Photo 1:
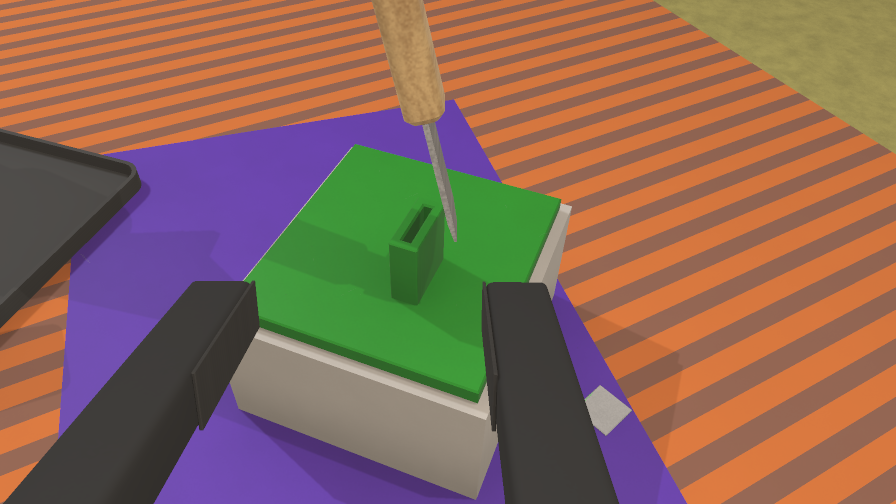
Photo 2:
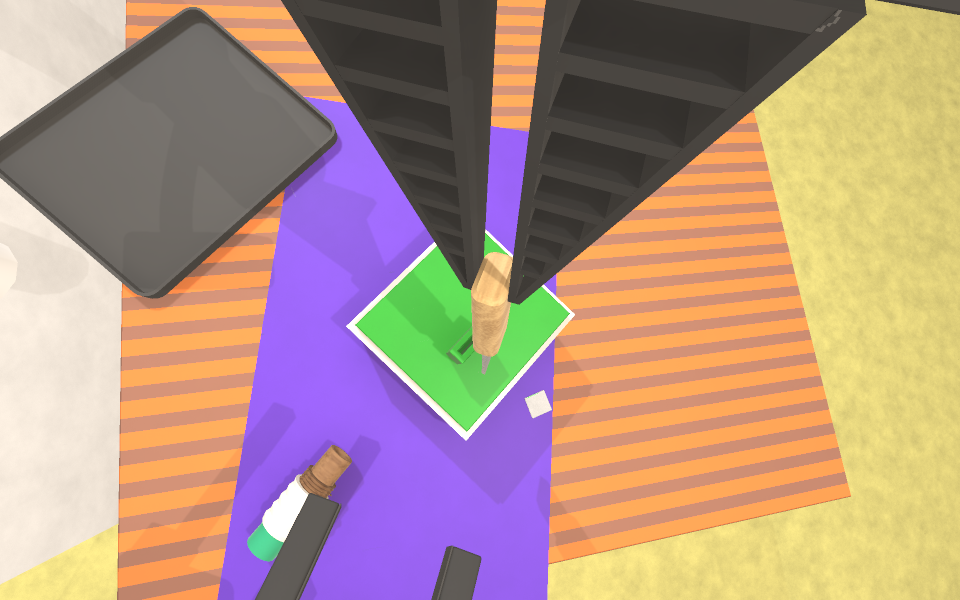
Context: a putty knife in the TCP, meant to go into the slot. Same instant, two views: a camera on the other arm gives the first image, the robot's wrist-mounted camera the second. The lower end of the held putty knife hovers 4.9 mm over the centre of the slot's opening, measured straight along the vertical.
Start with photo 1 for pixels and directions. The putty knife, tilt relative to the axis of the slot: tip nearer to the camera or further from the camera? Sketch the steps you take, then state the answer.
If it were straight, the putty knife would be seen about 46° from end-on
It's seen about 59° from end-on
Its rear end leans 59 - 46 = 13° further from the camera, so its tip points nearer to the camera
Answer: nearer
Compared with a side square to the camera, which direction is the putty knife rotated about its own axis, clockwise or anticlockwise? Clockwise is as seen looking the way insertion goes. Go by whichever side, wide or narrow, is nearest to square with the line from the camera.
clockwise
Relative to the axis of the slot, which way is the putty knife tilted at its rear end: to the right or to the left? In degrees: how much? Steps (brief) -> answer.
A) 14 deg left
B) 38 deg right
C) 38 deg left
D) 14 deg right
Tip at (455, 230)
50 mm back along its center line: (422, 96)
If it were straight, that would be at (461, 109)
The difference has a component of 39.5 px to the left
At about 3.28 px/mm, that's 39.5 / 3.28 = 12.0 mm
Its rear end leans asin(12.0 / 50) = 14° that way, so its tip points to the right
Answer: A
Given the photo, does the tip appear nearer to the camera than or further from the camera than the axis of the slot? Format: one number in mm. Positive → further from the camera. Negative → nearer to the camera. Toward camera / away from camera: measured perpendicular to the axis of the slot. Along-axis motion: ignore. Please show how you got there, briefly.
Tip at (455, 230), slot at (417, 222)
Gap along the axis ≈ 4.9 mm
Pushed straight in, it lands at (455, 240)
Its miss has a component of 17.1 px nearer to the camera
Scale that way ≈ 1.93 px/mm
Offset = 17.1 / 1.93 = 8.9 mm
Answer: -8.9
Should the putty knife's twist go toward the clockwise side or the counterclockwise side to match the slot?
clockwise
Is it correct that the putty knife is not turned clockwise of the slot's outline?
Yes
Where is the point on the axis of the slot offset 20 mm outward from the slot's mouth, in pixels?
(417, 180)
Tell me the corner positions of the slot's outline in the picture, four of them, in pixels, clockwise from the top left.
(424, 204), (432, 207), (411, 241), (402, 239)
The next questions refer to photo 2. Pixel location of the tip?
(488, 362)
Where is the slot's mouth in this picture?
(471, 341)
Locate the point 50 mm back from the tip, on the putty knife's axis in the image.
(490, 332)
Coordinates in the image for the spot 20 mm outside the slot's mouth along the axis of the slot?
(476, 338)
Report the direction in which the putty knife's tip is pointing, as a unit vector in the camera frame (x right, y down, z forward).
[0.00, 0.44, 0.90]
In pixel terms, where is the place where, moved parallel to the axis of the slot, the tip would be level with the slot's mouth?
(486, 363)
